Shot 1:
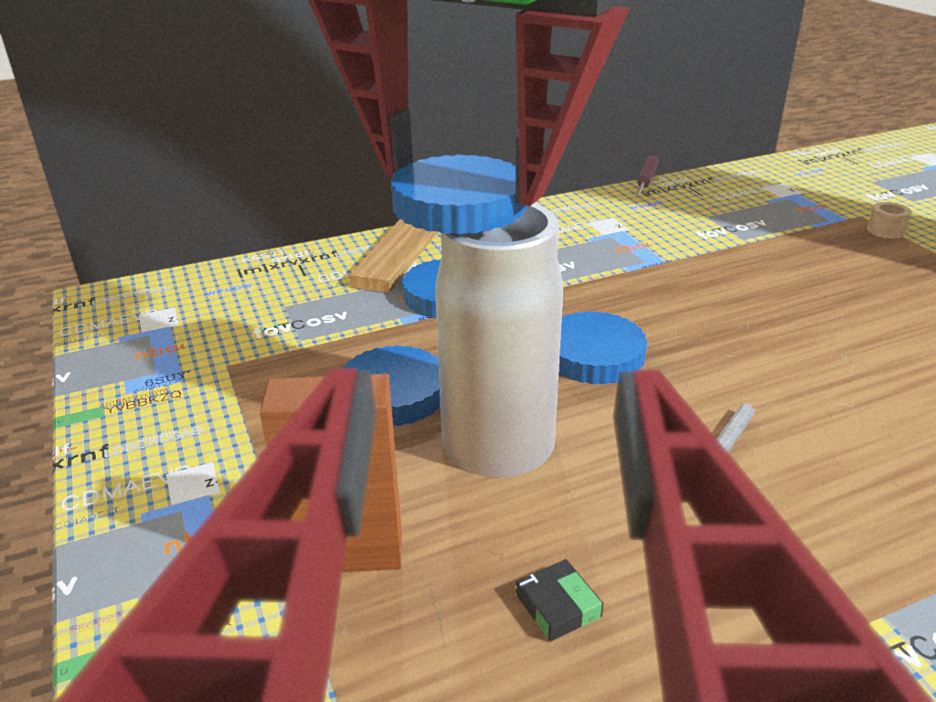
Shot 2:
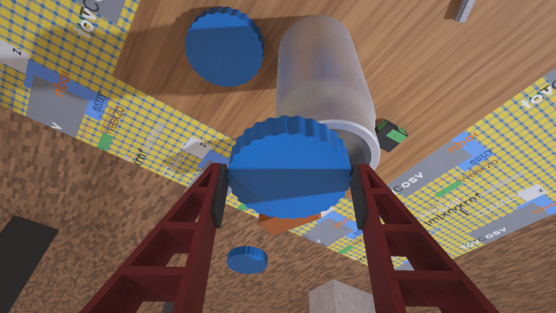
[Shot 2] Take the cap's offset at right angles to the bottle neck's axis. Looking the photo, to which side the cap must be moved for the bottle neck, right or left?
Right

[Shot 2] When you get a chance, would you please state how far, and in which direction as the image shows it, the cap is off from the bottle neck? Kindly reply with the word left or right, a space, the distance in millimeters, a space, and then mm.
left 18.8 mm

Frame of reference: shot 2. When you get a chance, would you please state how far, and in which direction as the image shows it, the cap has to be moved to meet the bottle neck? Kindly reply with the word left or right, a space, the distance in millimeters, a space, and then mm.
right 18.8 mm

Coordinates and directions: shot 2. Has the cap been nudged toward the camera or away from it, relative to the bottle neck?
Toward it
